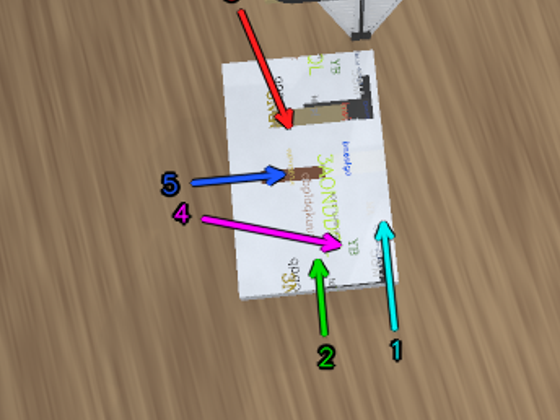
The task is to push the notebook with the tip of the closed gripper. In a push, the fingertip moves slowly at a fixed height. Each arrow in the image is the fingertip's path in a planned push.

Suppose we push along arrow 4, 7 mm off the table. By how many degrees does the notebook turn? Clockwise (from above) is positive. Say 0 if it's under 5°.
-38
